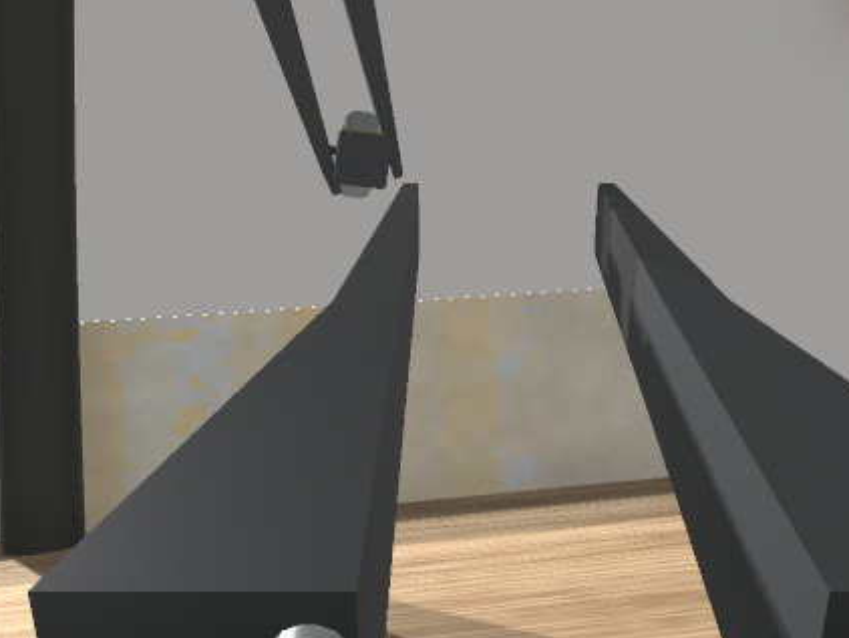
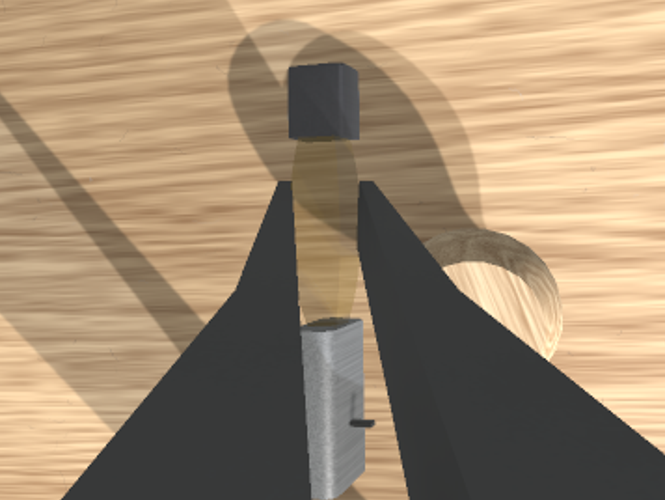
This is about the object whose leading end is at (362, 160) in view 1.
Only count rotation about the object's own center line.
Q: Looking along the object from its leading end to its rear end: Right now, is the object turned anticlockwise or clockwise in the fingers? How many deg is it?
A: 22° clockwise

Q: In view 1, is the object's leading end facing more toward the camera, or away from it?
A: Toward

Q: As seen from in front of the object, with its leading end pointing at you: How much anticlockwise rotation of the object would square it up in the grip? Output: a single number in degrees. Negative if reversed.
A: 22
